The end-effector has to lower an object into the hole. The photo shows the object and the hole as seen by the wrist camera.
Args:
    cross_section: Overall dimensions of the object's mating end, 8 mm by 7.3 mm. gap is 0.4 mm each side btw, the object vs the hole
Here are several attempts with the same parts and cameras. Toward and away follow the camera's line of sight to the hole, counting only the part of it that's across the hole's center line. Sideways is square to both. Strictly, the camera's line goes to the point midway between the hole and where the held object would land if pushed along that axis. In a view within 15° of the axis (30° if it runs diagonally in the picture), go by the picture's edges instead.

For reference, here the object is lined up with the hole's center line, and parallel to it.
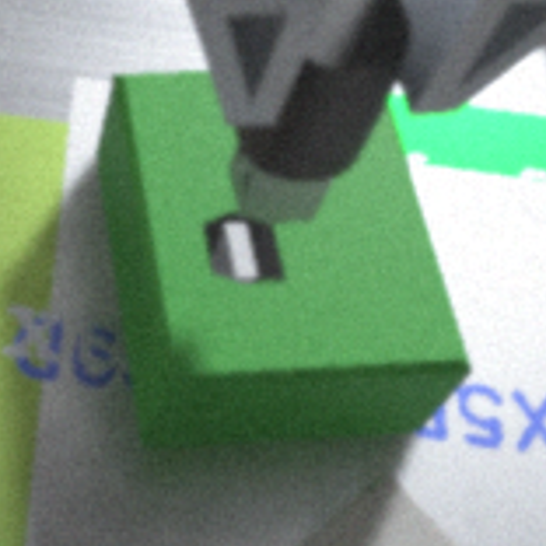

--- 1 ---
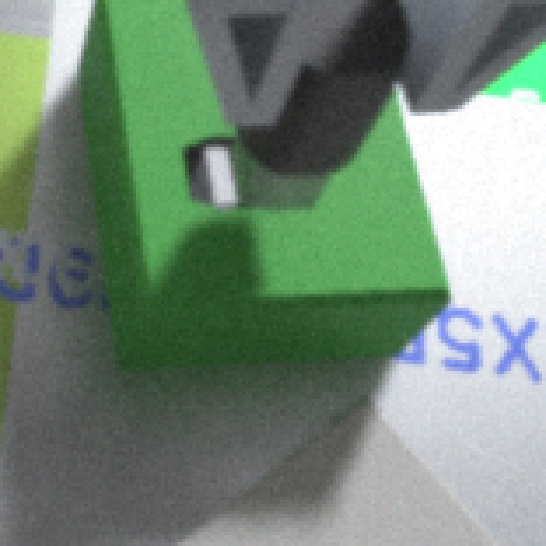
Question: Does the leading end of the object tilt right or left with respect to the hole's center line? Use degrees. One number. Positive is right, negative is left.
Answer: 1

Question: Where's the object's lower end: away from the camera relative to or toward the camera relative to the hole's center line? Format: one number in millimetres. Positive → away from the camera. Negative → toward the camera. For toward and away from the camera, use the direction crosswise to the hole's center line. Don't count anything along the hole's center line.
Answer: -1.0

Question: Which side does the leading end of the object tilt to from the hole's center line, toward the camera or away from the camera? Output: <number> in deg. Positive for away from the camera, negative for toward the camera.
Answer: 0

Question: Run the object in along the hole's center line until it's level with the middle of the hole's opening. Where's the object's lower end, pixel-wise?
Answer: [256, 198]

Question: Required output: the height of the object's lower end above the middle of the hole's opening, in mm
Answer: 5.4

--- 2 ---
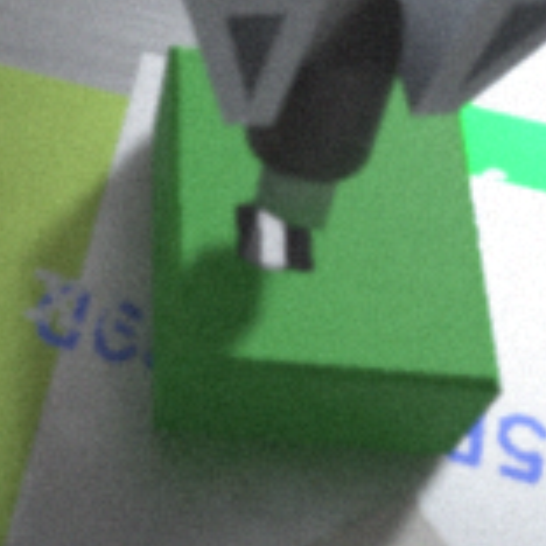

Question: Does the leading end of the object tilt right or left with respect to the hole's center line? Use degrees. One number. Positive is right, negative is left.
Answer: 3

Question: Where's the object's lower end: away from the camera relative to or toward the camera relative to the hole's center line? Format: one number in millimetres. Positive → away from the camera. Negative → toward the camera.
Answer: 1.7

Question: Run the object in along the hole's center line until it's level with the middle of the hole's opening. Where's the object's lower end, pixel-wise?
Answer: [281, 221]

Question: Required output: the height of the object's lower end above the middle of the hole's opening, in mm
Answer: 6.5

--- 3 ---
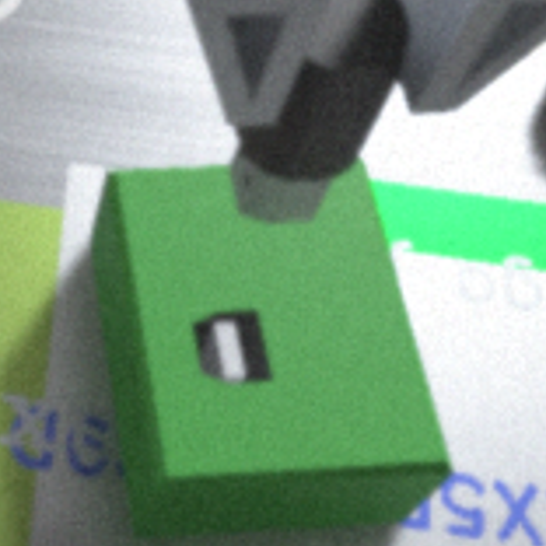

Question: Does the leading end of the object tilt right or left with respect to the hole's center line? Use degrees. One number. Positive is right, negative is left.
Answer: 0

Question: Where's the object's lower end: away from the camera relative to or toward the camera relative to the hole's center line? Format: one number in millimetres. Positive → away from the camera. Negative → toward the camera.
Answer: 6.3

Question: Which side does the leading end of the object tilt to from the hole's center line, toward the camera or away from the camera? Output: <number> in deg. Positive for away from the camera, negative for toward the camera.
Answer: 0

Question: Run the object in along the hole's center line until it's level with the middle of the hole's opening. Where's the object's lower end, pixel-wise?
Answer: [224, 288]

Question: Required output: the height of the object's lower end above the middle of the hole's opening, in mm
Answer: 23.7

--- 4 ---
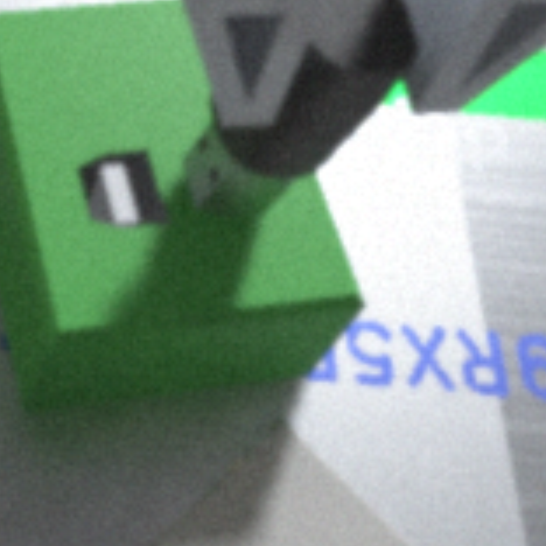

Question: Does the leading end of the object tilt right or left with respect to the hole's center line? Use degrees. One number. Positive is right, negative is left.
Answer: -8

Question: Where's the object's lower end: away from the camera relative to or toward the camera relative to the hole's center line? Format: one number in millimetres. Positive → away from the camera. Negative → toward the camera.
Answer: 5.3

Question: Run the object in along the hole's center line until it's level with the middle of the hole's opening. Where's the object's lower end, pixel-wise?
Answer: [217, 186]

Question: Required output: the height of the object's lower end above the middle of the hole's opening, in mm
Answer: 0.8

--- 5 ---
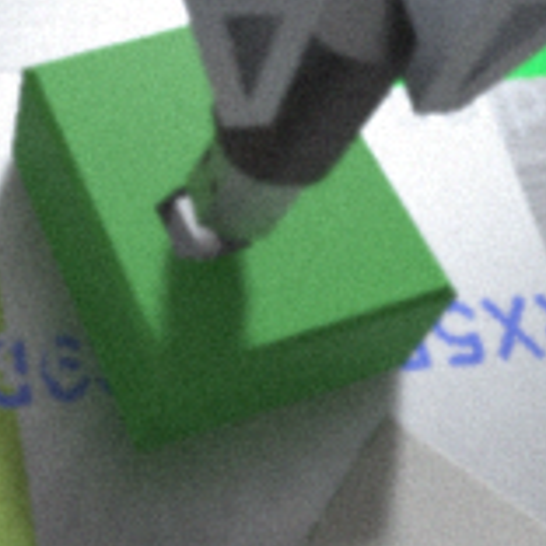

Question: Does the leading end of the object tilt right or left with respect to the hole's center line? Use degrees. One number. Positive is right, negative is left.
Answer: -8

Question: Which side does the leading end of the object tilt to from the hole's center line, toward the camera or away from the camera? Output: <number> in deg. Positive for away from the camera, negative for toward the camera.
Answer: -10

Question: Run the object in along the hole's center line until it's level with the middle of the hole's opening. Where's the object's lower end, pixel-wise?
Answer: [216, 222]

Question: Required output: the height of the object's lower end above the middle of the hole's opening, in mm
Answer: 3.5

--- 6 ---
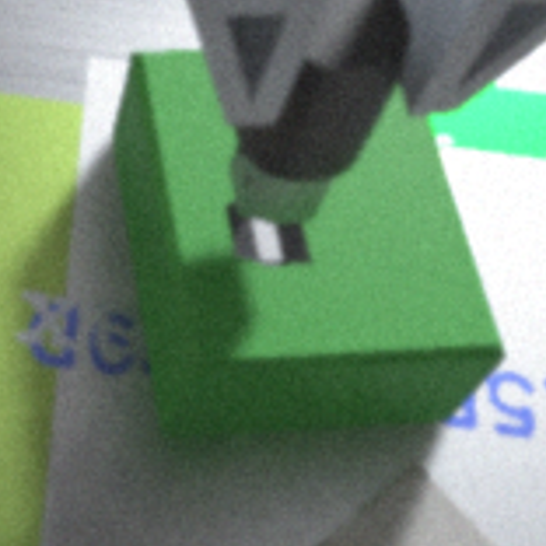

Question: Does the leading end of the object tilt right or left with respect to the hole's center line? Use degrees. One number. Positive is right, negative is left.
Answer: 0

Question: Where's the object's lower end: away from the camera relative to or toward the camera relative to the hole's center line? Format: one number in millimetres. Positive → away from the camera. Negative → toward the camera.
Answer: 0.2

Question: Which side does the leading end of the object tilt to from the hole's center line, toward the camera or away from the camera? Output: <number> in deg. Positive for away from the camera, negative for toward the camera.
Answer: 0

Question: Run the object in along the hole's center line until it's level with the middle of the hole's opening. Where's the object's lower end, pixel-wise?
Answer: [254, 221]

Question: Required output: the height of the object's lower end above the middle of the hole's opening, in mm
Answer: 6.8

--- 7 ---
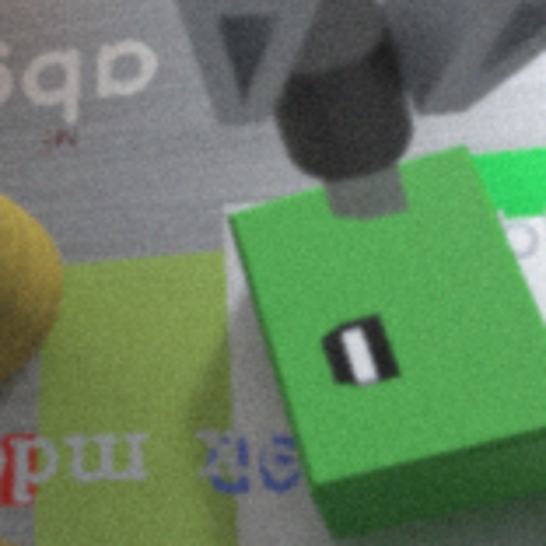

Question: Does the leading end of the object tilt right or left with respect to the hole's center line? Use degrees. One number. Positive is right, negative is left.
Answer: 0

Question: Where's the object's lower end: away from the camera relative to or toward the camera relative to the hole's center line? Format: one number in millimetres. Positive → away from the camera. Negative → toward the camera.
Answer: 0.5

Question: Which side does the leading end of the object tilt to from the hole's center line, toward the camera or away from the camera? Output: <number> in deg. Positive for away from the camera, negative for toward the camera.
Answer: 0

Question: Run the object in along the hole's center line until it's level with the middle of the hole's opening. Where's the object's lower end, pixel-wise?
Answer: [405, 338]

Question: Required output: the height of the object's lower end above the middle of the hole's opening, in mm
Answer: 40.0
